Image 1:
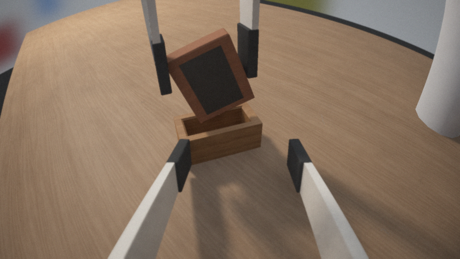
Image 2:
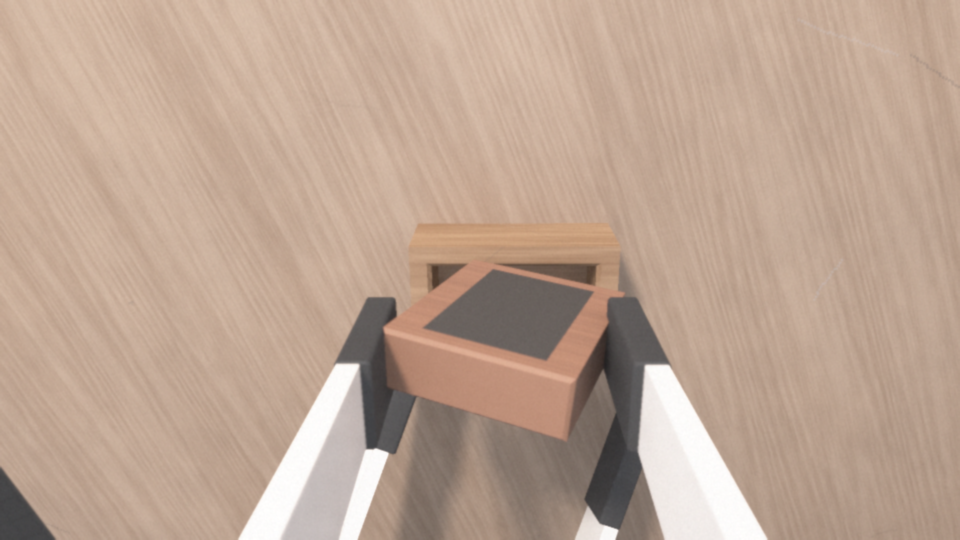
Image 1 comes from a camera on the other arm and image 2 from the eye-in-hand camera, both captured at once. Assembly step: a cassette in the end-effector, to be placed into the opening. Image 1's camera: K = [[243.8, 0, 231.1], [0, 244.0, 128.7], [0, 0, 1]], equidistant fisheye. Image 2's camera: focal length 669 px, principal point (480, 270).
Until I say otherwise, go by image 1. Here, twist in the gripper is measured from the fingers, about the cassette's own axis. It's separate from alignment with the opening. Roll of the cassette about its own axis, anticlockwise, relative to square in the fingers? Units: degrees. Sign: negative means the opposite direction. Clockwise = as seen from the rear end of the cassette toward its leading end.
-5.9
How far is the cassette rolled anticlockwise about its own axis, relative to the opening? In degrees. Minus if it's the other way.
-5.6
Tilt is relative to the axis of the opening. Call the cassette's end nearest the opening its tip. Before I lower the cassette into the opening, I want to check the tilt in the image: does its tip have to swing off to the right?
No
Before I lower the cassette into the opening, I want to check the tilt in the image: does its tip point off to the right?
Yes
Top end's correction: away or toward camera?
away
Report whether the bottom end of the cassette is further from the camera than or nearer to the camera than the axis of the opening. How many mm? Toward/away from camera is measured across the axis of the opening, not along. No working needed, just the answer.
Further, 6 mm
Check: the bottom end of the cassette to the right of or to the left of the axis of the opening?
Right
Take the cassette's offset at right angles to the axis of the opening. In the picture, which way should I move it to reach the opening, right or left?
left
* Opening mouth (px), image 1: (216, 119)
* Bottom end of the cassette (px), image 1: (225, 105)
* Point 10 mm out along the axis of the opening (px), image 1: (215, 109)
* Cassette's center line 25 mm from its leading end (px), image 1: (212, 80)
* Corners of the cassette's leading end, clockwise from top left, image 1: (199, 112), (248, 89), (253, 98), (201, 122)
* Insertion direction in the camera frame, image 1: [0.01, 0.77, 0.63]
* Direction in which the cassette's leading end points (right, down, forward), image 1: [0.35, 0.66, 0.67]
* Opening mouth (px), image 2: (513, 298)
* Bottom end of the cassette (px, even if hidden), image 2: (544, 298)
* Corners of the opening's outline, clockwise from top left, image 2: (431, 267), (597, 267), (594, 328), (433, 328)
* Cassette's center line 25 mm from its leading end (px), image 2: (516, 331)
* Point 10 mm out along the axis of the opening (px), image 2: (514, 311)
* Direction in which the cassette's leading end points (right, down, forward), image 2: [0.38, -0.30, 0.88]
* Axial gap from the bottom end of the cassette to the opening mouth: 9 mm
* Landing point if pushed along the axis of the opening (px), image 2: (542, 287)
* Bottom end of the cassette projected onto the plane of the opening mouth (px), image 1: (225, 114)
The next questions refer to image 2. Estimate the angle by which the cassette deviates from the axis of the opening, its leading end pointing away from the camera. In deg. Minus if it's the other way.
+3.7
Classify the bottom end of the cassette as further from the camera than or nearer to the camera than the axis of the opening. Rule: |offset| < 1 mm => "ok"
Nearer
